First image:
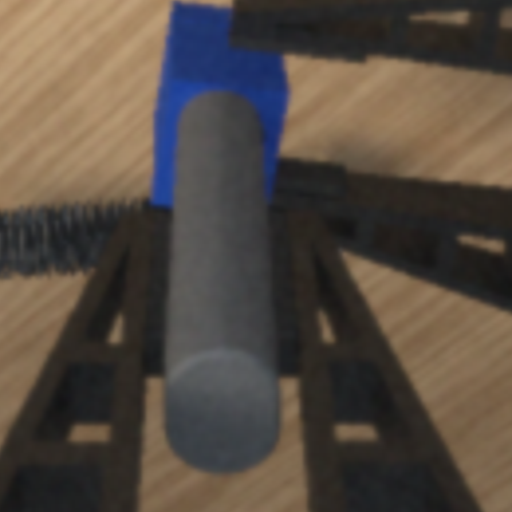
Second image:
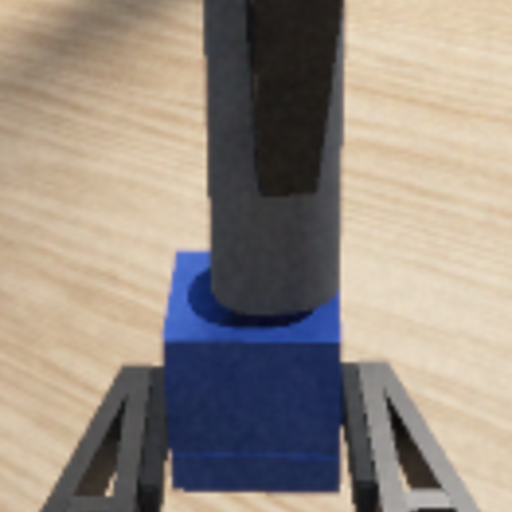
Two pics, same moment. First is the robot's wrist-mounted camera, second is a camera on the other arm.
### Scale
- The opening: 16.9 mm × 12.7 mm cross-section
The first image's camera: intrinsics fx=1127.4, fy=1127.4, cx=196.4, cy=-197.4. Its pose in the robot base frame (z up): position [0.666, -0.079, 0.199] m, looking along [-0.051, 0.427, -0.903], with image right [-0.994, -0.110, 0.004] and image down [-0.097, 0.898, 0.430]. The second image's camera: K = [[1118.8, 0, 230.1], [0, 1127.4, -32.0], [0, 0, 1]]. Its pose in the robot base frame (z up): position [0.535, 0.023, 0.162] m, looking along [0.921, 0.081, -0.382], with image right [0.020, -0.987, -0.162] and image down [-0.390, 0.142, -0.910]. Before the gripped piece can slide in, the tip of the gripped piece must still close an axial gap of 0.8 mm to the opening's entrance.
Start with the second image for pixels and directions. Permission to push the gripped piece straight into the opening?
No. Tilt the gripped piece's tail end 2 deg toward the viewer, pivoting on its leading end. Twist it 9 deg clockwise, as seen from its tail end. Move the gripped piece 2.7 mm to the left. Then slide it straight in.

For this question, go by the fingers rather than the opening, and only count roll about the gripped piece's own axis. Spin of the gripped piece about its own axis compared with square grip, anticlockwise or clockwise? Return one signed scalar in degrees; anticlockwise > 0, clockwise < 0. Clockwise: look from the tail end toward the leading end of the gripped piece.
0

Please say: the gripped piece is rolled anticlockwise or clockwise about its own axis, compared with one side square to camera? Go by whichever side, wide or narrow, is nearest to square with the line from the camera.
anticlockwise
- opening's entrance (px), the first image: (220, 149)
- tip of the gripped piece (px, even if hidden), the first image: (219, 137)
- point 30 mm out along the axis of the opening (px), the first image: (229, 297)
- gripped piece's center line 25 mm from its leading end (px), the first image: (220, 252)
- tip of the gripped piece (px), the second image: (275, 285)
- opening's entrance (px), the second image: (254, 293)
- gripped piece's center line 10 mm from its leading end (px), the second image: (275, 217)
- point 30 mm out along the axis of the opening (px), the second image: (247, 82)
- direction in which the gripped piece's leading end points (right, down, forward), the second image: [0.02, 0.93, 0.36]
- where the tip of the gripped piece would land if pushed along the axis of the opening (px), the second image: (275, 290)
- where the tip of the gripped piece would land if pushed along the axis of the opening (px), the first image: (219, 133)
